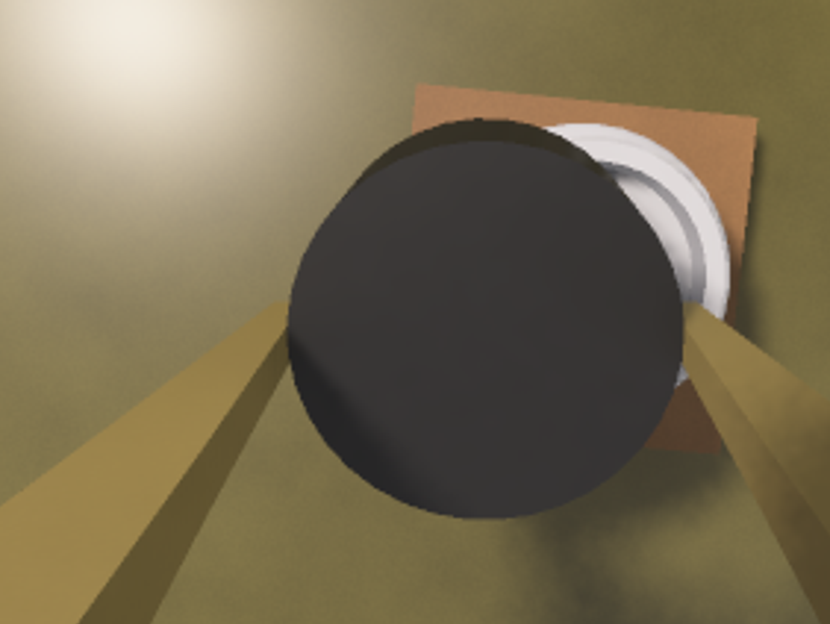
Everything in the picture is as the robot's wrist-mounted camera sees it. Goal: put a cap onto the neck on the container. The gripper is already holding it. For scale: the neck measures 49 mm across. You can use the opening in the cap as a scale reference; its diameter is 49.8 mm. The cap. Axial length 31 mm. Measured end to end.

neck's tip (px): (592, 276)
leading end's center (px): (485, 283)
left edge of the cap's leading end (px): (323, 282)
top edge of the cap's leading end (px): (485, 118)
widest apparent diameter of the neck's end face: 269 px
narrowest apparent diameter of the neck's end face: 265 px
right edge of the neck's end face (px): (725, 276)
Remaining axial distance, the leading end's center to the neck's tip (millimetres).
Hard to tell from nearly end-on: probably 0 to 10 mm. A side view would settle it.
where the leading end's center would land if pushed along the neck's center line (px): (484, 281)
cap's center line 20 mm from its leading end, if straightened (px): (488, 287)
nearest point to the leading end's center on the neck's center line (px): (597, 277)
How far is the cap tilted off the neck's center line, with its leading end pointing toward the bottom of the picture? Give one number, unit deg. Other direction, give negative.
-13
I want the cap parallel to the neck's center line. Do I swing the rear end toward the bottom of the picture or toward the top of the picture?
up
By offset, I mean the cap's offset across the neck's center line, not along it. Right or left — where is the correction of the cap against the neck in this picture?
Right
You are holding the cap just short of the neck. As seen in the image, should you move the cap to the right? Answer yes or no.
Yes
